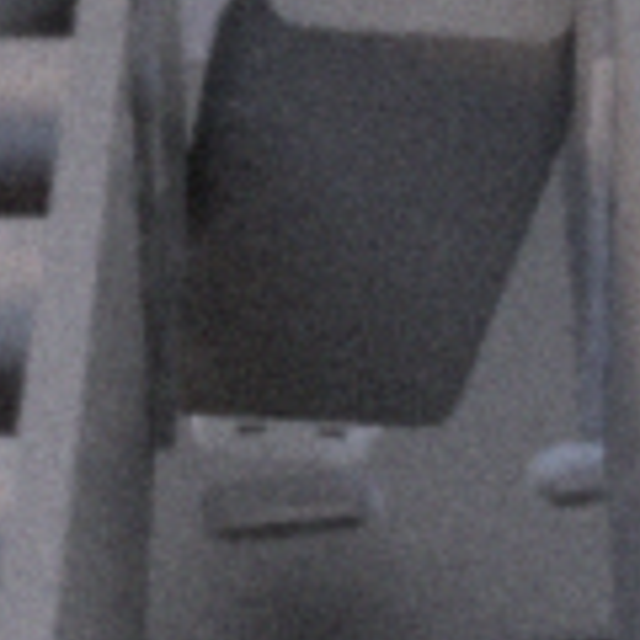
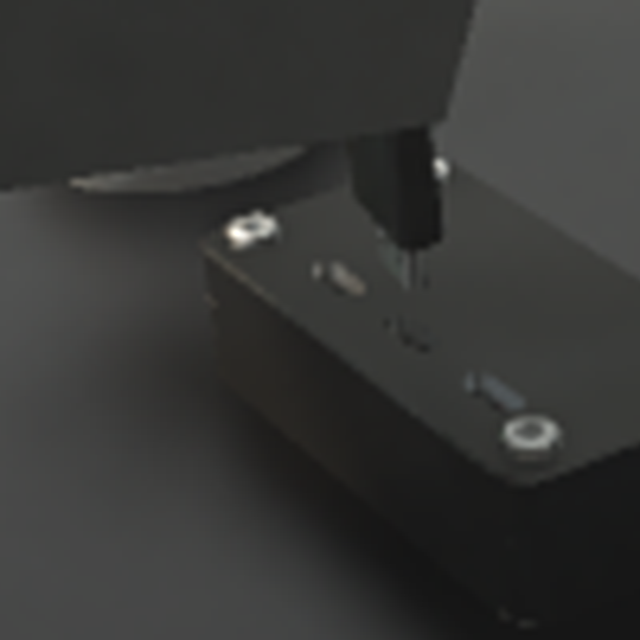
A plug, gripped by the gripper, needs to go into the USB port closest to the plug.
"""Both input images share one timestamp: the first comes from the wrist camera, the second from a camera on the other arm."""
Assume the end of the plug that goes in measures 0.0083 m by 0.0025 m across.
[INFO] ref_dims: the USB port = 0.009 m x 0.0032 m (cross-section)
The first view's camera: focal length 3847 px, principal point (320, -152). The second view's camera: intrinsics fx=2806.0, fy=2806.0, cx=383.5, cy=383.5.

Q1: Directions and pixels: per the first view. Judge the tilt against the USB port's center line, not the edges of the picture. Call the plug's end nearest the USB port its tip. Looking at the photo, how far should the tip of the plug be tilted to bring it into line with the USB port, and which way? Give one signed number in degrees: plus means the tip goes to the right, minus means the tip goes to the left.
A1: 8.0°
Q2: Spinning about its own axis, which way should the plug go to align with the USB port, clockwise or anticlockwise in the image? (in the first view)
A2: It should go anticlockwise.
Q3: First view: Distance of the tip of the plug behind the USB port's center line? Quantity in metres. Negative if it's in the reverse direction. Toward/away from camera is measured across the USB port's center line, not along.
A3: 0.000
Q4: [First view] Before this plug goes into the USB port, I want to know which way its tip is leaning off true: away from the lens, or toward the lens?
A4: Away from the lens
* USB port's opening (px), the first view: (288, 505)
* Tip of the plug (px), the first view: (283, 434)
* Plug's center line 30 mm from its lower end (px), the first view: (375, 130)
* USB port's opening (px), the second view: (412, 333)
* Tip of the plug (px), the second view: (405, 272)
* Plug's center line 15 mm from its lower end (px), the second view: (390, 152)
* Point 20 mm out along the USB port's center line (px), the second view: (395, 159)
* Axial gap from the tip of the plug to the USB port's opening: 0.007 m
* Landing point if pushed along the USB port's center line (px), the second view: (411, 332)
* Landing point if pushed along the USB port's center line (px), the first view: (286, 506)
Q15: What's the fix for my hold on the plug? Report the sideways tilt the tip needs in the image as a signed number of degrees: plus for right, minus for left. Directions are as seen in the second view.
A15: -1.6°
